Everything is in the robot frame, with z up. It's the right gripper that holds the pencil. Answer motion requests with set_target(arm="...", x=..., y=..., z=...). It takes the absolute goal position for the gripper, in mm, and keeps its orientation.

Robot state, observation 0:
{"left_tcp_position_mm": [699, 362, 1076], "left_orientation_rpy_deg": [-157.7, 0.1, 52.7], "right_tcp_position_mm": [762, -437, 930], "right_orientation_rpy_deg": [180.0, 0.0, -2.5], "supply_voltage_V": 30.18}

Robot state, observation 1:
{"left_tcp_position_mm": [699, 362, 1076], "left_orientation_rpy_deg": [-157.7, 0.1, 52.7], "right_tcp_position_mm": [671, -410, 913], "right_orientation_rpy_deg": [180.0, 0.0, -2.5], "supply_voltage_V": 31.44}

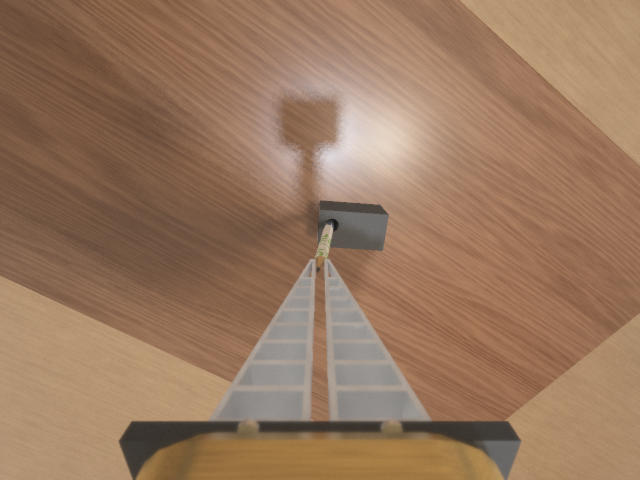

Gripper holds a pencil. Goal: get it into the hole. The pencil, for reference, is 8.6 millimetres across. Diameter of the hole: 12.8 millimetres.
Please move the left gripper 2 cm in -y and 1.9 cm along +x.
set_target(arm="left", x=718, y=342, z=1076)
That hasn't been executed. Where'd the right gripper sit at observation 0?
[762, -437, 930]
